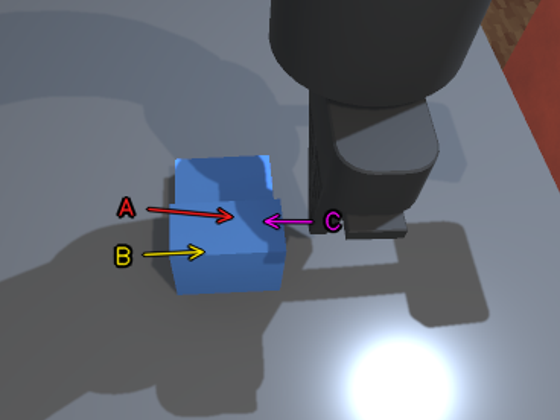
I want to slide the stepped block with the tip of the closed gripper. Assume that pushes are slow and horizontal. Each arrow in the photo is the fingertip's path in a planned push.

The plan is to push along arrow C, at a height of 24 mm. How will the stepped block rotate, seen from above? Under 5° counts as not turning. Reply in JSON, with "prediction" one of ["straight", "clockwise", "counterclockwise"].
{"prediction": "straight"}
